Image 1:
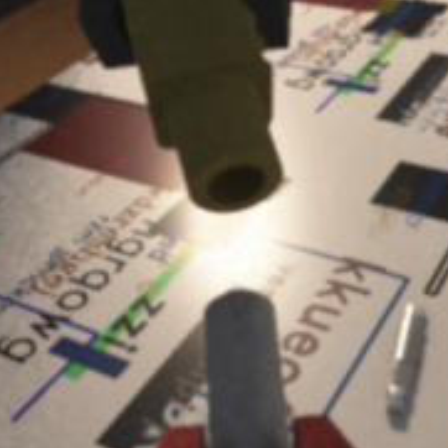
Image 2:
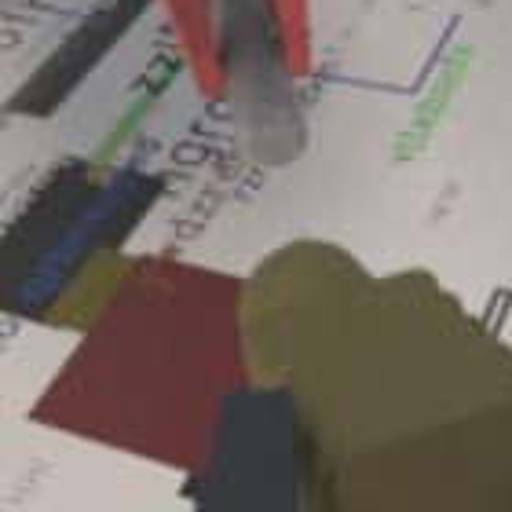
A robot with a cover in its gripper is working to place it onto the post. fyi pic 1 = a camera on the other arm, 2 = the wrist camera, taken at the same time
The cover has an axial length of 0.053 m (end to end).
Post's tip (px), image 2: [273, 142]
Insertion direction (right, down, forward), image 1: [0.10, 0.81, -0.58]
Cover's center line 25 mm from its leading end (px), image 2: [364, 382]
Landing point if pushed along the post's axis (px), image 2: [273, 185]
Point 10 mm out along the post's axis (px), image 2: [282, 171]
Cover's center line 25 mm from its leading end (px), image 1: [208, 90]
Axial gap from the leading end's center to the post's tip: 34.8 mm
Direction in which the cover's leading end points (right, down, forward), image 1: [0.27, 0.87, -0.42]
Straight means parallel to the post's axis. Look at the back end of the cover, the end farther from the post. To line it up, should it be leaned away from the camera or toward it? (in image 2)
Away
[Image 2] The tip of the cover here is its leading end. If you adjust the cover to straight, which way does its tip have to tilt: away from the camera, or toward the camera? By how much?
Toward the camera, 9 degrees
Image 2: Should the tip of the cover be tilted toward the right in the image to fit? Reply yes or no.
yes
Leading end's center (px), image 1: [236, 185]
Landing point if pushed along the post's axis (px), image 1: [249, 331]
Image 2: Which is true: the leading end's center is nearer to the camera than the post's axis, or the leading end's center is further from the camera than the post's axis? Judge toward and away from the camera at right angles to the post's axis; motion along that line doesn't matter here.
Further
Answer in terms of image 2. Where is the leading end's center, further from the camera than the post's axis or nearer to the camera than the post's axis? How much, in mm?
7.7 mm further
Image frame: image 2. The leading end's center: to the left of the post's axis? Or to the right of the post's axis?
Left
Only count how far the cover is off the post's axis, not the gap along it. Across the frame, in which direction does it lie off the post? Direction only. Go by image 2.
left
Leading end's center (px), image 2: [304, 304]
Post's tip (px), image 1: [238, 304]
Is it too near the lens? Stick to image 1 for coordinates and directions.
No
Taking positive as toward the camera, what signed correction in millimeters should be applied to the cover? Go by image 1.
+7.8 mm
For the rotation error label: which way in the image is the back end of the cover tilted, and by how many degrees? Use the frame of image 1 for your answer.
Left, 10°
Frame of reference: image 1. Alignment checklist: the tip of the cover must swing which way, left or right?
left
